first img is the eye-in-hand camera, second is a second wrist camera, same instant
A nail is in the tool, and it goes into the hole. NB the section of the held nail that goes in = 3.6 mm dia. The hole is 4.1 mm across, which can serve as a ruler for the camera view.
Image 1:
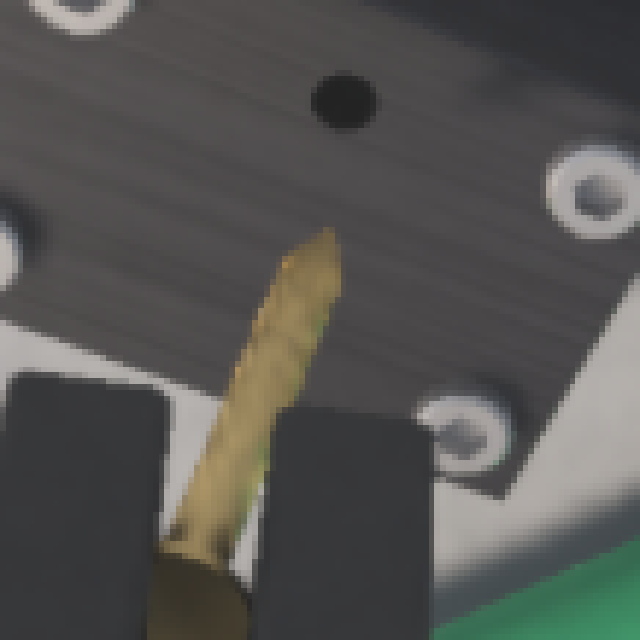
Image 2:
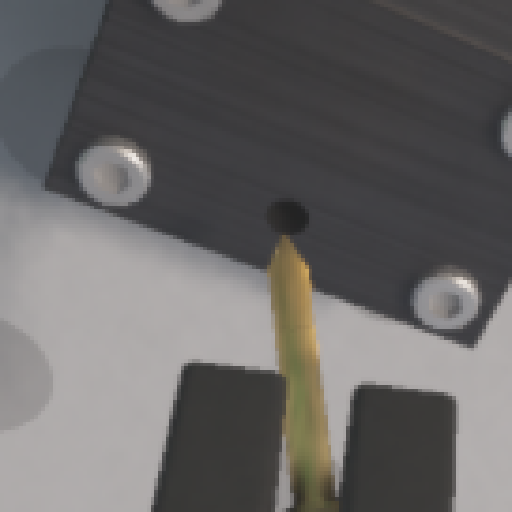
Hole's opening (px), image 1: [344, 102]
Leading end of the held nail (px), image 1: [328, 232]
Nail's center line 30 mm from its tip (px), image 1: [215, 507]
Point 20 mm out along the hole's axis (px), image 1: [330, 284]
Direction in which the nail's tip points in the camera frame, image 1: [0.11, -0.59, 0.80]
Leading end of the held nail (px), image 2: [283, 236]
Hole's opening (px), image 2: [287, 217]
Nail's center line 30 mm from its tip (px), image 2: [309, 459]
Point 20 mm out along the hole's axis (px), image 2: [268, 339]
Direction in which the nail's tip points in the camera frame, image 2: [-0.18, -0.72, 0.68]
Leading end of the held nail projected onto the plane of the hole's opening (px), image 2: [292, 185]
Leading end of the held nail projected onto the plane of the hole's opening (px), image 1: [335, 153]
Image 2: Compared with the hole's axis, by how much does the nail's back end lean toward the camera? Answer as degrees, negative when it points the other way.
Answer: -2
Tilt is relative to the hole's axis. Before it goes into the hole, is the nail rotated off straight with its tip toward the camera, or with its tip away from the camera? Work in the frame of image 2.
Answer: It's rotated with its tip toward the camera.
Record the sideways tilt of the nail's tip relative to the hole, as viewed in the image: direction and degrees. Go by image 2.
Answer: Left, 9°
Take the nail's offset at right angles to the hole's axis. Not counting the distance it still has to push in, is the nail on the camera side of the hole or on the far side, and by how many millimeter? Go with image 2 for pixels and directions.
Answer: On the camera side, 3.7 mm.
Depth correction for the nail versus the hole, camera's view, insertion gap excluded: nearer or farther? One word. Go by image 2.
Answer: farther
